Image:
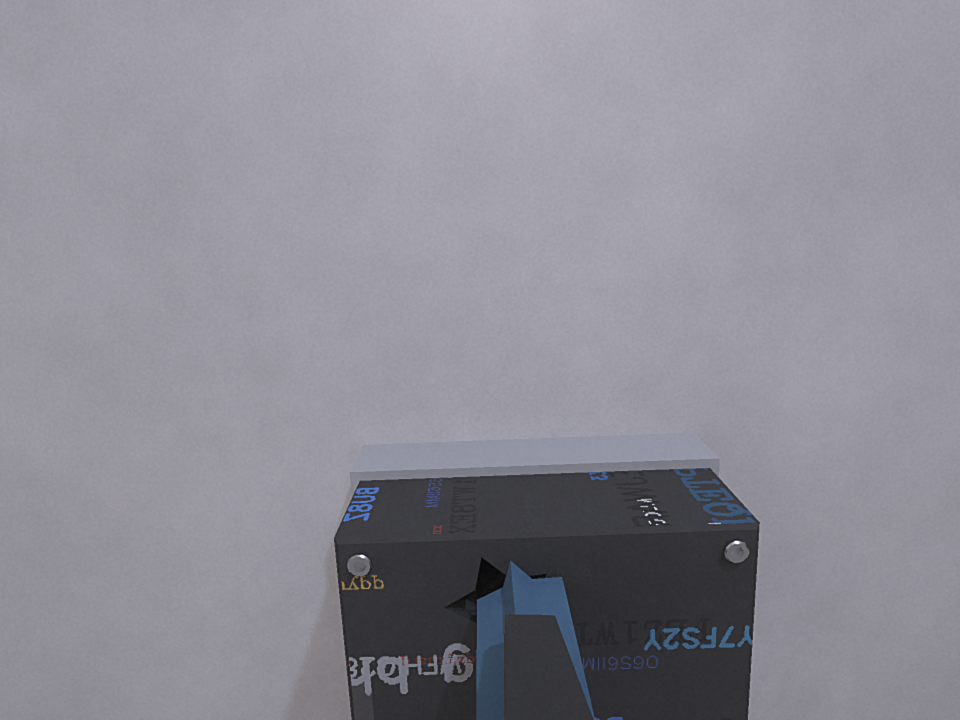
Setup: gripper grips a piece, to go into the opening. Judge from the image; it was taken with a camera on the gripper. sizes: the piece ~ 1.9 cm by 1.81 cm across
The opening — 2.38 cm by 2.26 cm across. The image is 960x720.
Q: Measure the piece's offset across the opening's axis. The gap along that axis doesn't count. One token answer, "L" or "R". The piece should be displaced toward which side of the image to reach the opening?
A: L

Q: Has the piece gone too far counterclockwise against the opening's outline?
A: No

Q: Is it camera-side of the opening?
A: Yes.

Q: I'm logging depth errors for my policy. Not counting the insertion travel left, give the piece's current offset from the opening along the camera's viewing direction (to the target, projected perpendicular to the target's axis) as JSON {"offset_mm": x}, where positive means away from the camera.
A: {"offset_mm": -1.3}

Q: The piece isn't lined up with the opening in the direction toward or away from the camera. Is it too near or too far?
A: Too near
